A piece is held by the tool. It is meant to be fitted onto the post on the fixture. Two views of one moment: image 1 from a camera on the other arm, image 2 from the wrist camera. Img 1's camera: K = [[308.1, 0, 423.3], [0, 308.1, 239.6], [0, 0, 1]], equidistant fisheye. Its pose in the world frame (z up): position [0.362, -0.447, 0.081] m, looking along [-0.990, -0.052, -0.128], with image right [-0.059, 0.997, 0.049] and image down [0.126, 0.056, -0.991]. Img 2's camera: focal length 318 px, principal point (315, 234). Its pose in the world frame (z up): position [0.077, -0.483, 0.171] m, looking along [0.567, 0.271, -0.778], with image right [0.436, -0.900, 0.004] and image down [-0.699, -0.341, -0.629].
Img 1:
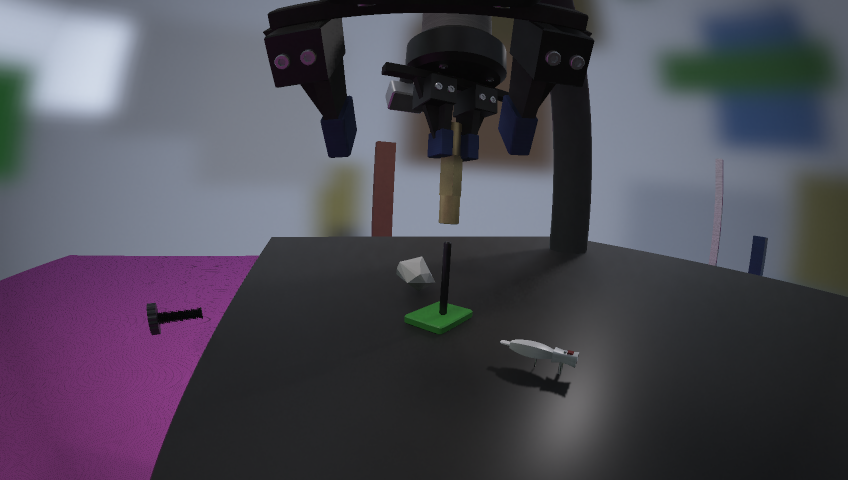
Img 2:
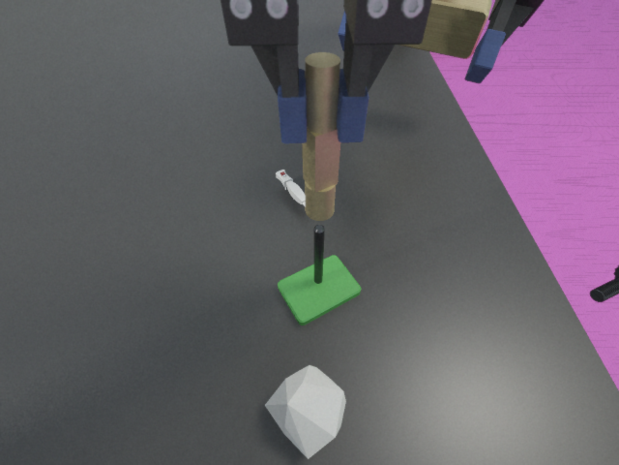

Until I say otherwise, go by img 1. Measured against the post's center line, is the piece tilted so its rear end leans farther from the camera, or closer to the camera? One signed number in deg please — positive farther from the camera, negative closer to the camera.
0
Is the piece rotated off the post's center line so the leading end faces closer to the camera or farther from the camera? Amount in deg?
0°
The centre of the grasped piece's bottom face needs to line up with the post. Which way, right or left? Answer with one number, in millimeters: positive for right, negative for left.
0
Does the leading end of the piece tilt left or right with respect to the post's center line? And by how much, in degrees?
0°
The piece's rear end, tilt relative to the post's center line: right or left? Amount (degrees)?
0°
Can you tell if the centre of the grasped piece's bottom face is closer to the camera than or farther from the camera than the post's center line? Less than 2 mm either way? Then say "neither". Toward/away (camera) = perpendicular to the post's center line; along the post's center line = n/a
neither
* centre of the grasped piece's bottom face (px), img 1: (448, 223)
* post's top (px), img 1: (447, 241)
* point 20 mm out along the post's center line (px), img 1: (449, 210)
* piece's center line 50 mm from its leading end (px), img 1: (452, 145)
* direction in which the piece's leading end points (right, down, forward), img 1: [-0.05, 0.99, 0.13]
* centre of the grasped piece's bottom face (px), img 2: (319, 210)
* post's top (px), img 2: (319, 227)
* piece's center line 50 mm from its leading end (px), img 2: (321, 105)
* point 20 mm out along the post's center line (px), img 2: (319, 197)
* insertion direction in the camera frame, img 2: [0.00, 0.63, 0.78]
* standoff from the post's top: 12 mm
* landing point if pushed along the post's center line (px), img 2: (319, 227)
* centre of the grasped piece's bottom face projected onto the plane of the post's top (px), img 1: (447, 241)
